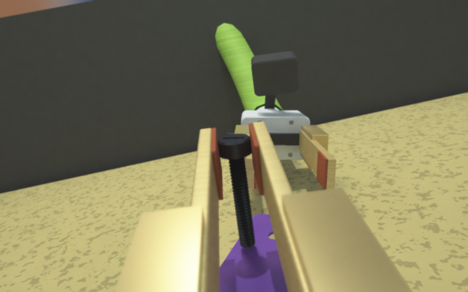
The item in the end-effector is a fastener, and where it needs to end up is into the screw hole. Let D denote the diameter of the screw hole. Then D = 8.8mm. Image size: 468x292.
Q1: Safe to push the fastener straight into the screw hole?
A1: Not yet. Swing the fastener's rear end 4 degrees to the left and 5 degrees away from the viewer, pivoting on its tip. Move the fastener 15.1 mm to the right and 8.0 mm away from the viewer. Then slide it straight in.
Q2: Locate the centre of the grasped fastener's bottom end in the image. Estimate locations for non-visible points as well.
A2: (247, 243)
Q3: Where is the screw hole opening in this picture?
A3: (276, 234)
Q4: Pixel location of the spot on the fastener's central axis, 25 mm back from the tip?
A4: (241, 199)
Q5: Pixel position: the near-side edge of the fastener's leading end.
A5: (248, 248)
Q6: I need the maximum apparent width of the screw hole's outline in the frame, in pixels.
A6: 17
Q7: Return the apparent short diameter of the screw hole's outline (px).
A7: 8
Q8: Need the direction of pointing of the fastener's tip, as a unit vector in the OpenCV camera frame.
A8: [0.13, 0.95, 0.30]
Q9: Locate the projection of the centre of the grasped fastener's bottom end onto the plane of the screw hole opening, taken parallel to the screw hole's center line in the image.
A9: (248, 247)
